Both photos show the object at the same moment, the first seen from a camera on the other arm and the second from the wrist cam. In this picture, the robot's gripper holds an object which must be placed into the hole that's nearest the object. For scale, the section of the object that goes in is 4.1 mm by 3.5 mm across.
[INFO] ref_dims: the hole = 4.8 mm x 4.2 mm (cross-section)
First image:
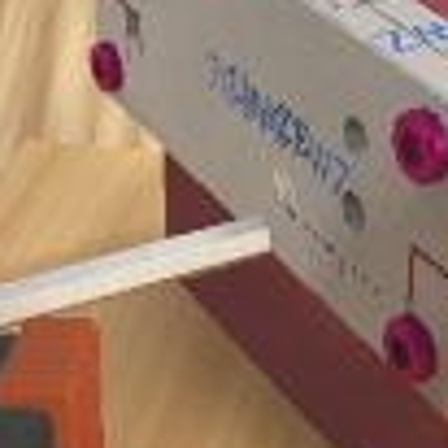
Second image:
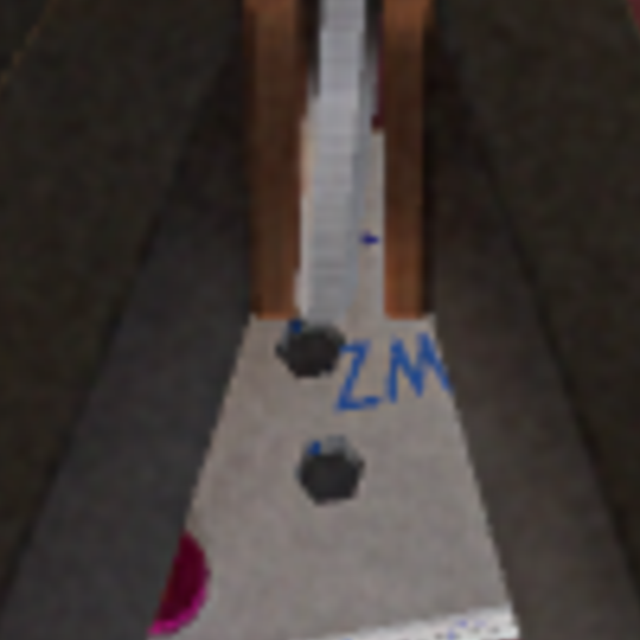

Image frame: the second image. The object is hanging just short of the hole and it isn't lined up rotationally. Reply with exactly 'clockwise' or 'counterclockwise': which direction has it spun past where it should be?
clockwise
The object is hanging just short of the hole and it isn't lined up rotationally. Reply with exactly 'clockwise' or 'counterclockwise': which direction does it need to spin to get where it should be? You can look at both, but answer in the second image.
counterclockwise
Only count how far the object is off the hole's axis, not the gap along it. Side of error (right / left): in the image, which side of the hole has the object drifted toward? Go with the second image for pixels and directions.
Right
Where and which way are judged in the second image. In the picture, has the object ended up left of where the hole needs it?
No
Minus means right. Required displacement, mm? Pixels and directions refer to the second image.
1.0 mm
